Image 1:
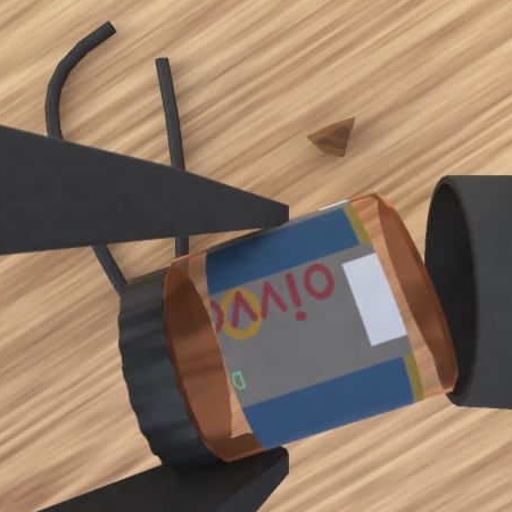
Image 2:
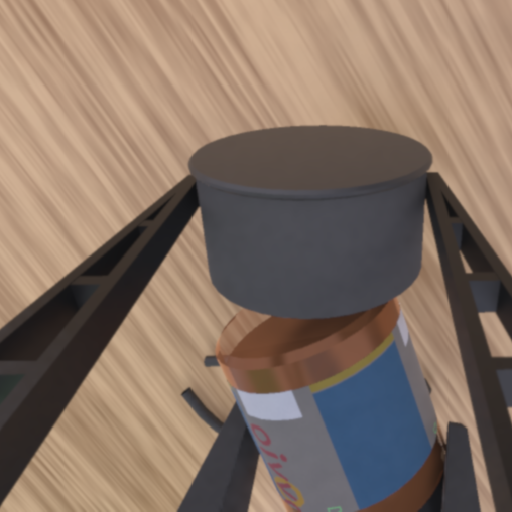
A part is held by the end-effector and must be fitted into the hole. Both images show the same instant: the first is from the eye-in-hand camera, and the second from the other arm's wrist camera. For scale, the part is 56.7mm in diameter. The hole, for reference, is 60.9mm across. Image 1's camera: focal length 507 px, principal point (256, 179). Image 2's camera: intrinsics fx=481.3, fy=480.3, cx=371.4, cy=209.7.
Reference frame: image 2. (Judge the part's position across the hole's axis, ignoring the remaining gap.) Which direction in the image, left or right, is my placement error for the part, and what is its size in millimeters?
Left, 5 mm

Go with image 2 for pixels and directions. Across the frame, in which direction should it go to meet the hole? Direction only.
right

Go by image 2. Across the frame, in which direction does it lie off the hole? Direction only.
left

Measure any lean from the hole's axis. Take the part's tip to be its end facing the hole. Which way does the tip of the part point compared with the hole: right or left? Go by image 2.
Left

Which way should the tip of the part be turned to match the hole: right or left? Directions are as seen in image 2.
Right

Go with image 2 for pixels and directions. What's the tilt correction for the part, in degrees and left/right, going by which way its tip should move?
17° right

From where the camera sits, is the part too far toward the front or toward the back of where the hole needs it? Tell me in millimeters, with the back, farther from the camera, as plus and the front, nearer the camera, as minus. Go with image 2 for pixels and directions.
-9 mm

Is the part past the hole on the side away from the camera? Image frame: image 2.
No

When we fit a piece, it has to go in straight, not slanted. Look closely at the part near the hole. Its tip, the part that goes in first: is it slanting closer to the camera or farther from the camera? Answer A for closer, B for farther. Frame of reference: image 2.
B

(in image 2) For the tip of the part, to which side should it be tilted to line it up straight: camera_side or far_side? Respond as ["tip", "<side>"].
["tip", "camera_side"]
